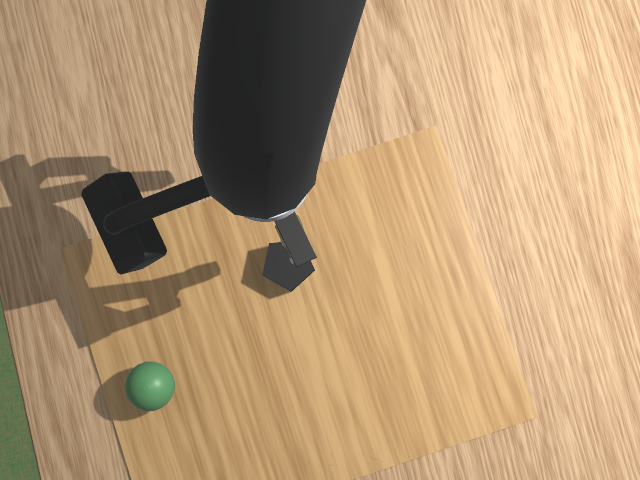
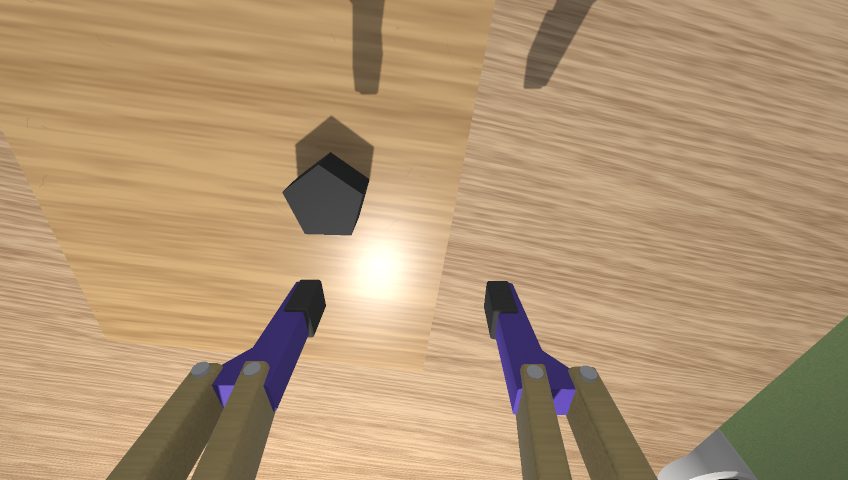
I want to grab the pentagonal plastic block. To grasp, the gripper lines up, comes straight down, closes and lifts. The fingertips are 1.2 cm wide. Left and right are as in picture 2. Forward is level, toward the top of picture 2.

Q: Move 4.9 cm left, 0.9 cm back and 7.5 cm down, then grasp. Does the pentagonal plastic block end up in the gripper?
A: Yes.
